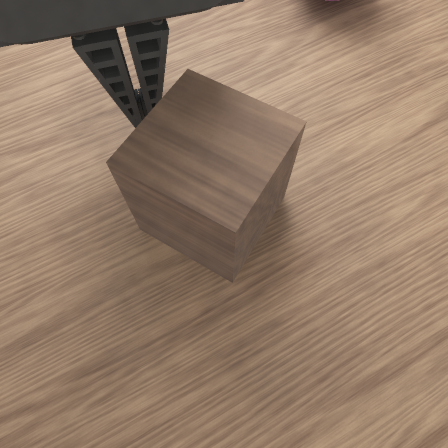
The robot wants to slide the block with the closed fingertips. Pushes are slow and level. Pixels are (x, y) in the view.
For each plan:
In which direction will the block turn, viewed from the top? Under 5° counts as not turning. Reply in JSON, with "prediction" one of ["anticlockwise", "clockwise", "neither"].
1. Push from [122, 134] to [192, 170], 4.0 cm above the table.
{"prediction": "neither"}
